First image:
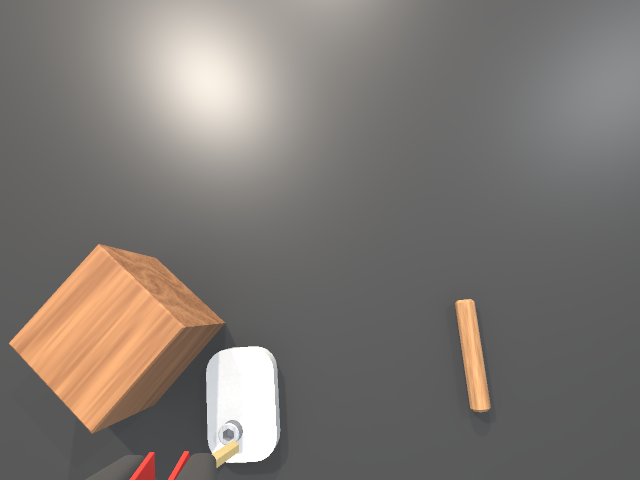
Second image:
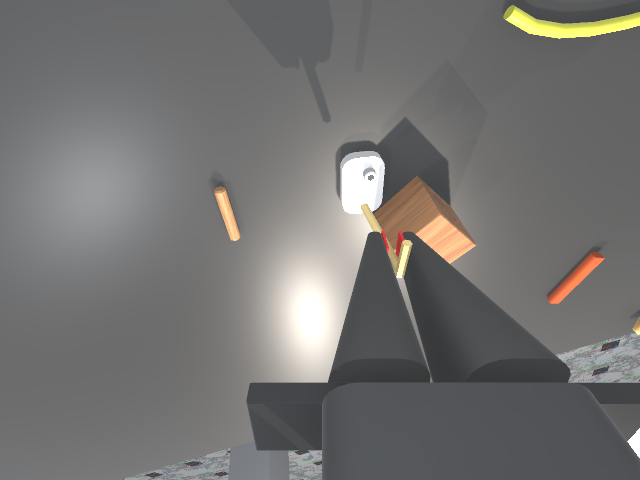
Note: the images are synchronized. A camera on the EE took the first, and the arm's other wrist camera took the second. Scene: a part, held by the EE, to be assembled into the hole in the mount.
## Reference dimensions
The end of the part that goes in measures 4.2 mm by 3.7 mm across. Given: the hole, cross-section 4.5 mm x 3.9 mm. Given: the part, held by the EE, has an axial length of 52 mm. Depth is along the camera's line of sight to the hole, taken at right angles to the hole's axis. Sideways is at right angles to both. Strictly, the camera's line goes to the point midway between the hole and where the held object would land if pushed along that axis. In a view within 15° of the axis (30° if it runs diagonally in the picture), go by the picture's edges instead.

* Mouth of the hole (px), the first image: (228, 435)
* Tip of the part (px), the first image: (233, 447)
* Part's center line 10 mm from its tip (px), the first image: (219, 457)
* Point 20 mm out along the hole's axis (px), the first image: (209, 453)
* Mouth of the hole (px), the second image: (370, 177)
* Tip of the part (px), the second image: (363, 206)
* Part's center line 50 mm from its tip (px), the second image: (400, 272)
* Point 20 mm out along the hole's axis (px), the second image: (378, 196)
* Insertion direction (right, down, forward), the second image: [-0.12, -0.68, 0.73]
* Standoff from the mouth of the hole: 23.9 mm
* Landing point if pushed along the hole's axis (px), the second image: (355, 182)
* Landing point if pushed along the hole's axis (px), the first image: (252, 426)

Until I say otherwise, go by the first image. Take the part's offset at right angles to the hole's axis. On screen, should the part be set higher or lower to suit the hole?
lower

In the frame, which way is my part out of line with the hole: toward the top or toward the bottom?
top

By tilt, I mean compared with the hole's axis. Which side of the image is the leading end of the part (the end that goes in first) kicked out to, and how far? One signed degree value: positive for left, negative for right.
-7.3°

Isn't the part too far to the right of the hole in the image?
Yes

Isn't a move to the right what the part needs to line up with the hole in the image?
No

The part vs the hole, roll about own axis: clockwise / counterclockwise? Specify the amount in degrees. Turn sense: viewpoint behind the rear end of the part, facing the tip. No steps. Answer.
Clockwise, 2.9°

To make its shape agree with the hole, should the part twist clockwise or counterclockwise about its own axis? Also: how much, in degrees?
Counterclockwise, 2.9°
